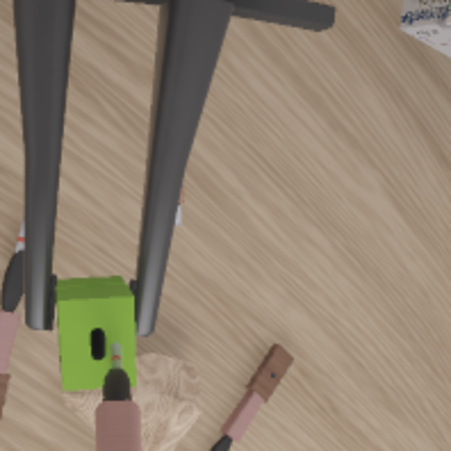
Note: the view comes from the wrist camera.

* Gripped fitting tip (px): (116, 356)
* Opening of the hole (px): (98, 344)
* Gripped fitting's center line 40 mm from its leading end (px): (118, 422)
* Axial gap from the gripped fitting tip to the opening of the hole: 0.4 mm
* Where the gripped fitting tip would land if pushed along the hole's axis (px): (115, 356)
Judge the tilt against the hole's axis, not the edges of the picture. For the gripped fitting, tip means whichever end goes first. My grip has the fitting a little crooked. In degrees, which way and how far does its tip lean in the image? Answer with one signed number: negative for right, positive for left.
-6°
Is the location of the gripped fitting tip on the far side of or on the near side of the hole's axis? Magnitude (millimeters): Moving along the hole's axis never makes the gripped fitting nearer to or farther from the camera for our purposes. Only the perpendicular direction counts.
Far side, 4.1 mm
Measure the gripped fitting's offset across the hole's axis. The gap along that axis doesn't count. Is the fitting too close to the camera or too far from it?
Too far
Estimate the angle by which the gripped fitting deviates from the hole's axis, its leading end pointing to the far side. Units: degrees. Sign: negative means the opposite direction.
-1
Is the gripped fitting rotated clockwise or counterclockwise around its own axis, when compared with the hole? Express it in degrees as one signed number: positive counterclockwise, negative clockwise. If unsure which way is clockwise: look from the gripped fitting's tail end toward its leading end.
0
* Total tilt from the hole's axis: 6°
